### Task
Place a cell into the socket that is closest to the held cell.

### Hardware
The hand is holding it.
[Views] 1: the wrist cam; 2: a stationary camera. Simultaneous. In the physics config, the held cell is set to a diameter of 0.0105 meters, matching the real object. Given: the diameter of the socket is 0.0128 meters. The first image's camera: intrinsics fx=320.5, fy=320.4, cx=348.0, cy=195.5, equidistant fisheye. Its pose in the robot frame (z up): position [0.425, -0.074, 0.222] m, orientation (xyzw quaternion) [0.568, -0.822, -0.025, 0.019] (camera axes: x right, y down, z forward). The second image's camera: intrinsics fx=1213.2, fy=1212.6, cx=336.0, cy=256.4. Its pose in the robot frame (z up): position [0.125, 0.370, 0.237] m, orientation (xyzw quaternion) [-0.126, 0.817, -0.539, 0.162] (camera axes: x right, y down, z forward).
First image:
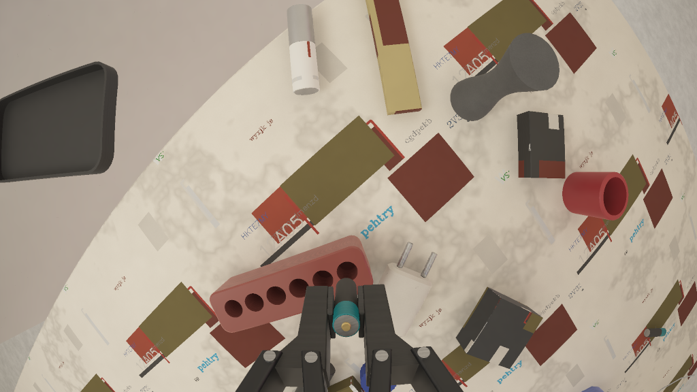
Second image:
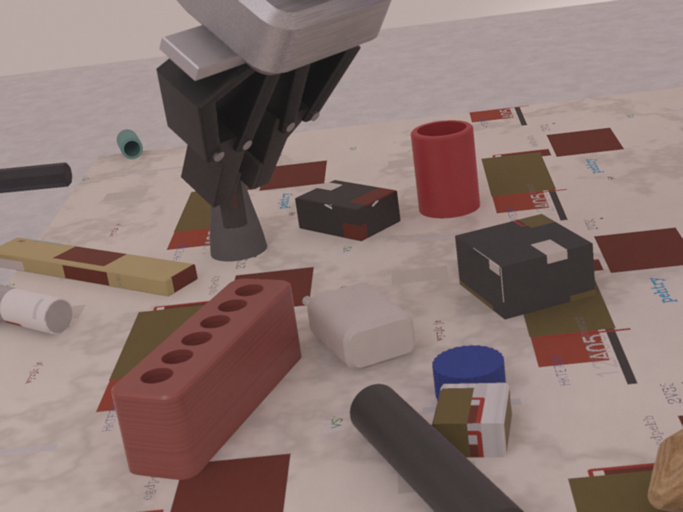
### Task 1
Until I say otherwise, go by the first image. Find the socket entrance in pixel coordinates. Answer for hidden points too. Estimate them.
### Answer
[347, 271]

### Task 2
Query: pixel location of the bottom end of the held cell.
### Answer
[346, 287]

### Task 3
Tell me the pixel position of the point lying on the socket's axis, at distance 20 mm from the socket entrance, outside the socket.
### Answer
[347, 282]

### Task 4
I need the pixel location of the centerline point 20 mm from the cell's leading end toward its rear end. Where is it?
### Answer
[346, 302]

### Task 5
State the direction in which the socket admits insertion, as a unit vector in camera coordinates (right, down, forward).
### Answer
[0.00, -0.06, 1.00]

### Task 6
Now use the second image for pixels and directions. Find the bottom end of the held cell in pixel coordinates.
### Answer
[235, 225]

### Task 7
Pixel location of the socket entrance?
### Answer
[249, 290]

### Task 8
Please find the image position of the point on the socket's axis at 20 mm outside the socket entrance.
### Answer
[241, 247]

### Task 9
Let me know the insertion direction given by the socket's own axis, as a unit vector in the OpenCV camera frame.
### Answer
[0.13, 0.92, 0.37]

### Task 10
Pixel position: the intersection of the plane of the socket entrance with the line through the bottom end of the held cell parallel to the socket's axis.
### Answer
[246, 290]

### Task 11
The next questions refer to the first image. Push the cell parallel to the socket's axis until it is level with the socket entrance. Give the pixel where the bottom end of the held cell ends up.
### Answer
[346, 270]

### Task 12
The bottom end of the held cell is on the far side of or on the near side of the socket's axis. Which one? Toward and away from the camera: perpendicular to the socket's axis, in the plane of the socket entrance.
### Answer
Near side

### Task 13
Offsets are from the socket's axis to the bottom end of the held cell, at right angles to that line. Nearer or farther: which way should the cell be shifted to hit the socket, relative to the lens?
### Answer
Farther
